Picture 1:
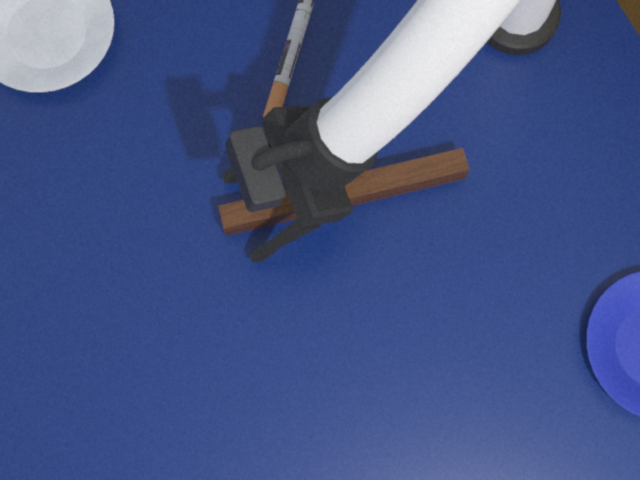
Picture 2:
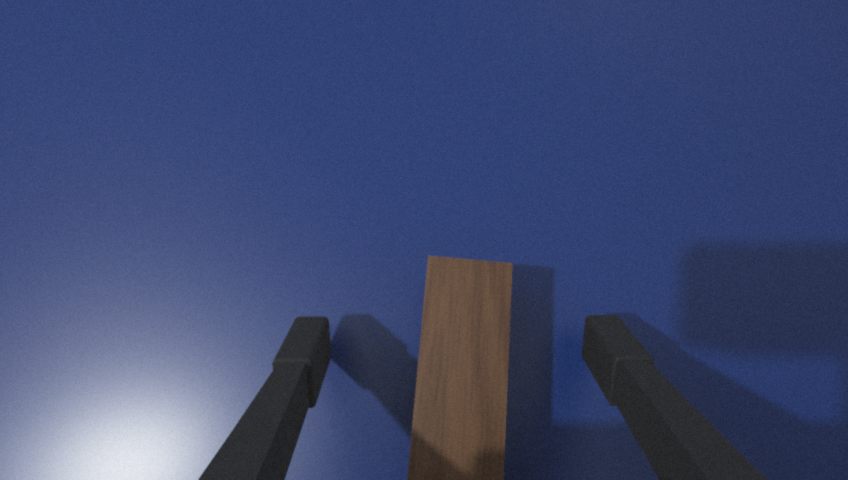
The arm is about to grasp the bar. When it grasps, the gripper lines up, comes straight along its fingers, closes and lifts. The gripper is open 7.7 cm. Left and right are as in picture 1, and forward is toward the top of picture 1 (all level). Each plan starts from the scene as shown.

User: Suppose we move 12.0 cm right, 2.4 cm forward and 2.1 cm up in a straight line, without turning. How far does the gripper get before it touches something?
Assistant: All the way

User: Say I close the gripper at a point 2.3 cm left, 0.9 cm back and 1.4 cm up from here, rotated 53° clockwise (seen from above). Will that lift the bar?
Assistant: No.

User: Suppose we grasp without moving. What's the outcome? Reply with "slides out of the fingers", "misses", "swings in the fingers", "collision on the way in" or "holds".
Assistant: holds

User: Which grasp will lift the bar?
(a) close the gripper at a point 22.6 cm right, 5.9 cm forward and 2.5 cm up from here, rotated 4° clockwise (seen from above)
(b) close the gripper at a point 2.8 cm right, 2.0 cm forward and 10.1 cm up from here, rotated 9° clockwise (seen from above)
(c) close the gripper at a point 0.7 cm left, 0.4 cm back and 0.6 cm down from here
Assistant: (c)

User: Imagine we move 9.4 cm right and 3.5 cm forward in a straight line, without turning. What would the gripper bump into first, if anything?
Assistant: Nothing

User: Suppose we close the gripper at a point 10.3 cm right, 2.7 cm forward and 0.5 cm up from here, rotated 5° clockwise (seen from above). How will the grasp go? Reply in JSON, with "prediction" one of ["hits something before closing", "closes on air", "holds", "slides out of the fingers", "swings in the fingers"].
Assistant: {"prediction": "holds"}

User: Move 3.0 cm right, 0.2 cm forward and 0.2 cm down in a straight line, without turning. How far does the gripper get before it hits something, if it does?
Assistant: All the way

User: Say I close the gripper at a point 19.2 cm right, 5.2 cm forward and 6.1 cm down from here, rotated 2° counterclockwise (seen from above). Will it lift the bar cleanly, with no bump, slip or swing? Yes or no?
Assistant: No
